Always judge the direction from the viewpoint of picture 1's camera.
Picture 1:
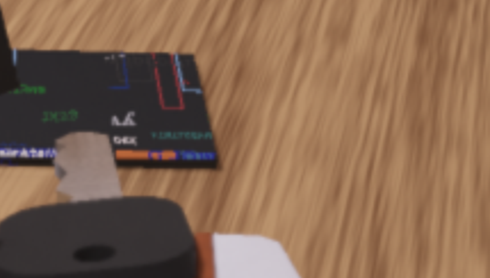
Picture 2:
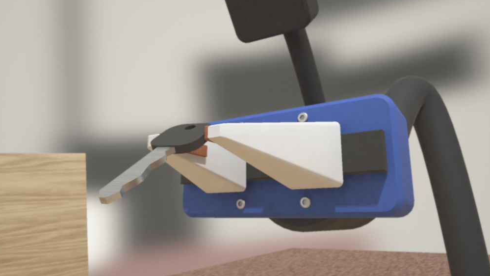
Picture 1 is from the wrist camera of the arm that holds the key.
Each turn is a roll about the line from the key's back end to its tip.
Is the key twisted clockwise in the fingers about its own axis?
no

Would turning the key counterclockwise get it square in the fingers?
no
